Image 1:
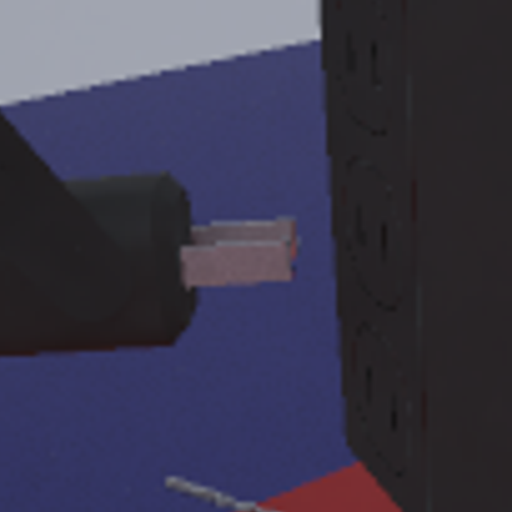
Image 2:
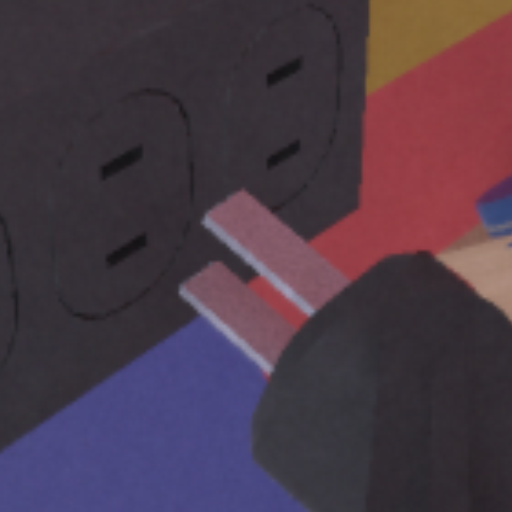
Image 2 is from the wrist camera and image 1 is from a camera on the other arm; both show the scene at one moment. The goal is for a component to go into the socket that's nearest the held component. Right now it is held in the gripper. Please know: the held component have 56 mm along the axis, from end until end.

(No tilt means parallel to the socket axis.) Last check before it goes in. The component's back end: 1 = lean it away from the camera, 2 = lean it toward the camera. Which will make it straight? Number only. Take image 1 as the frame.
2
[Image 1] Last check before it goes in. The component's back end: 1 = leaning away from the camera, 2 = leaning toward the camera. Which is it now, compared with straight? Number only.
1
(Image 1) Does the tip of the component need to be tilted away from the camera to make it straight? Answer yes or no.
yes
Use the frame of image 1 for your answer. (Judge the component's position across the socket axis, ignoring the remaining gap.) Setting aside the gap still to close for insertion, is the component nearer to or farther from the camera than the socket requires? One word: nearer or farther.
nearer
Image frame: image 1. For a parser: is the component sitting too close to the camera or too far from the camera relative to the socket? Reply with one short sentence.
It is too close to the camera.
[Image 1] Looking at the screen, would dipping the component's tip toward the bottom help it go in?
No
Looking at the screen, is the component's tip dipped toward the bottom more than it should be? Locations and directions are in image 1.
Yes
